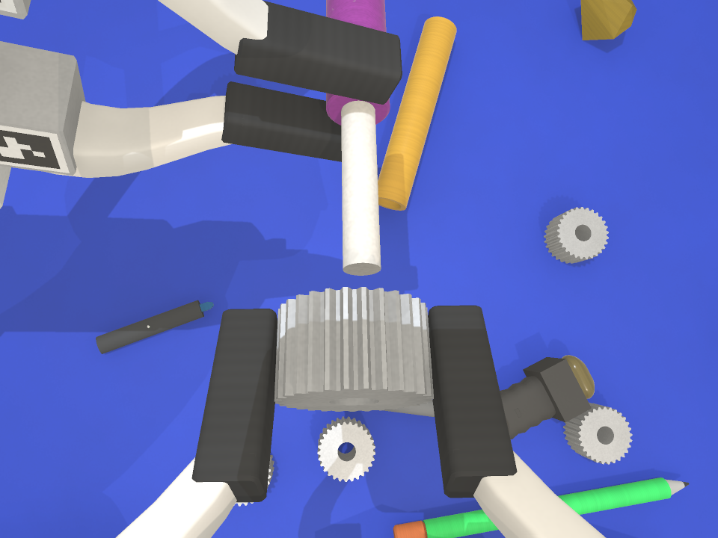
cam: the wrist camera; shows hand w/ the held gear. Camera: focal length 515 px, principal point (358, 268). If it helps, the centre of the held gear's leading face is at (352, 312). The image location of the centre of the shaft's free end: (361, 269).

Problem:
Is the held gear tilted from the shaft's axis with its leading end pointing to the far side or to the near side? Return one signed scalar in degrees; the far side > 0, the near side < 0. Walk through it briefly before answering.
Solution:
Leading end at (352, 312)
10 mm back along its center line: (353, 369)
If it were straight, that would be at (353, 370)
The difference has a component of 0.4 px to the near side
At about 0.91 px/mm, that's 0.4 / 0.91 = 0.4 mm
Its rear end leans asin(0.4 / 10) = 2° that way, so its leading end points to the far side
So: 2

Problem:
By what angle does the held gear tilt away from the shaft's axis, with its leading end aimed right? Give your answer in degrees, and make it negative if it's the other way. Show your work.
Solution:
Leading end at (352, 312)
10 mm back along its center line: (353, 369)
If it were straight, that would be at (353, 370)
The difference has a component of 0.1 px left
At about 6.0 px/mm, that's 0.1 / 6.0 = 0.0 mm
Its rear end leans asin(0.0 / 10) = 0° that way
So: 0

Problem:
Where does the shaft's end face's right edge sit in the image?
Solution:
(380, 269)

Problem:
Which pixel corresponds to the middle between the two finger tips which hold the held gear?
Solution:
(352, 322)

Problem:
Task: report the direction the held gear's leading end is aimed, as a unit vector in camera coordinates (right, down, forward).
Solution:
[-0.02, -0.92, 0.38]

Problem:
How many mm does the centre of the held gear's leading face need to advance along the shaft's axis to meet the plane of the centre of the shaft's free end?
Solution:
7.9 mm

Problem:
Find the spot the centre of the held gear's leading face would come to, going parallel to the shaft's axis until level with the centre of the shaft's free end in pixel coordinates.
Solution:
(352, 269)

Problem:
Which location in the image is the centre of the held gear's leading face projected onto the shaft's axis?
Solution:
(362, 312)

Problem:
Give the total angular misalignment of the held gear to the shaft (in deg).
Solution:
3°
